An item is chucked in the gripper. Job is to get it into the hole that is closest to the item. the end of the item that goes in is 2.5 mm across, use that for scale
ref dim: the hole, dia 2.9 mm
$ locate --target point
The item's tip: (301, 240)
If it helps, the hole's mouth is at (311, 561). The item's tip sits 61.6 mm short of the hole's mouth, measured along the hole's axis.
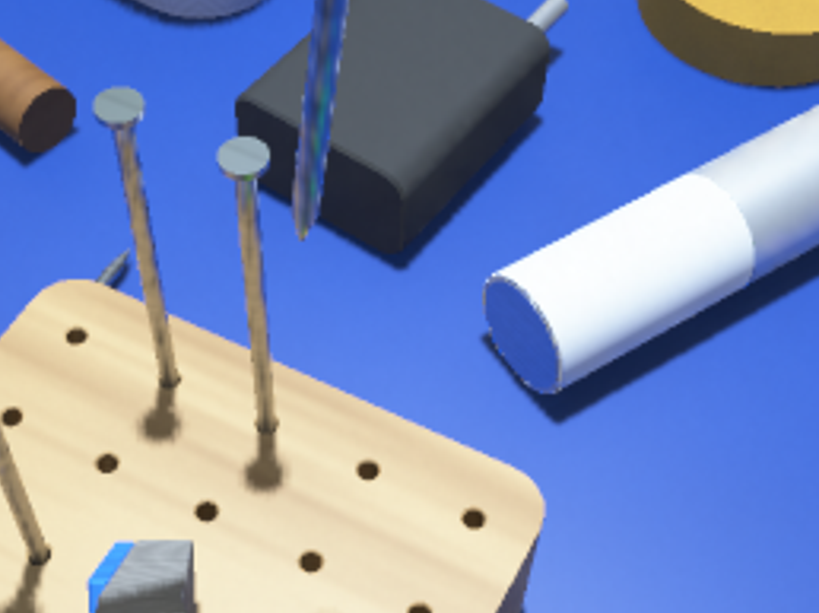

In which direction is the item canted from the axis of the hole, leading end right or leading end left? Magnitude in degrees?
Left, 7°
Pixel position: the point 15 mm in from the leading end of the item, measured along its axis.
(317, 116)
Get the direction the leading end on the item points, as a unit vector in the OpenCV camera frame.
[-0.12, 0.54, 0.83]
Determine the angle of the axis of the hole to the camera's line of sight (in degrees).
28°
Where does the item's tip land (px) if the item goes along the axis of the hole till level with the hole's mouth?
(314, 559)
